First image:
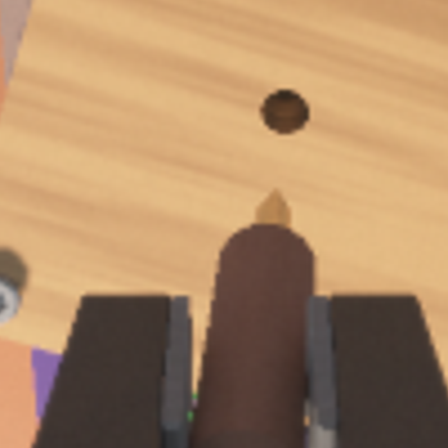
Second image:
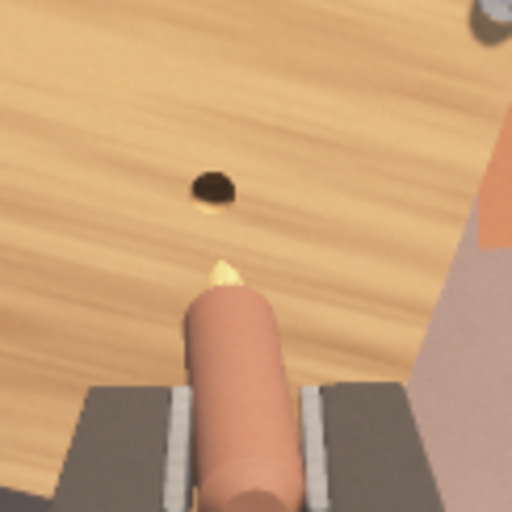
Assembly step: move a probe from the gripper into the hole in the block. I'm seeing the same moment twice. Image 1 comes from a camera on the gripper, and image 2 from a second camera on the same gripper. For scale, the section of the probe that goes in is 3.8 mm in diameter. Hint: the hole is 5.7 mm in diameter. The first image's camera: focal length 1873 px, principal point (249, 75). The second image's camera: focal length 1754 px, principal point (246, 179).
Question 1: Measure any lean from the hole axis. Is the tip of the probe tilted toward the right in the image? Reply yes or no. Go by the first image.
yes
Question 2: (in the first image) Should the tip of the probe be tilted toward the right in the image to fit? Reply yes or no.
no
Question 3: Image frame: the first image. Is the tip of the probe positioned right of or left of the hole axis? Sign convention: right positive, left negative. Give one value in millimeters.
-1
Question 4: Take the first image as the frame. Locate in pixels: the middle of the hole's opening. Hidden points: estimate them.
(285, 112)
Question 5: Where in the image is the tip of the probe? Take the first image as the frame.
(276, 191)
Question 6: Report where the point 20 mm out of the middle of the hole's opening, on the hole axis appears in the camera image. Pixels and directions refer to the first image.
(283, 185)
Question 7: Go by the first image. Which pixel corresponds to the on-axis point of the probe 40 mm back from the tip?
(252, 395)
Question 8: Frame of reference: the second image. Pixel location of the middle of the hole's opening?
(212, 192)
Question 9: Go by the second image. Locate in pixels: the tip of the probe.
(221, 262)
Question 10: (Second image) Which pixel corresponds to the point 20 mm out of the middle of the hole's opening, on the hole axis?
(214, 257)
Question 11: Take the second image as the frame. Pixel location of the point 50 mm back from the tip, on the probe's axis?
(250, 490)
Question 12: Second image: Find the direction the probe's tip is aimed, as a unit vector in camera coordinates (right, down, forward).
[-0.06, -0.35, 0.94]
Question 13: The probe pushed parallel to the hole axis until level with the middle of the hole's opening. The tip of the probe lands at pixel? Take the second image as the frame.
(218, 193)
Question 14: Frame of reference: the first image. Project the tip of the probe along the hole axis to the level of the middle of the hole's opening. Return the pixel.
(278, 111)
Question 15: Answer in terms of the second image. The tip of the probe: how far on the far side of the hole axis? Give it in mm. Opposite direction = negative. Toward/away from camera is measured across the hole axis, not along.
0
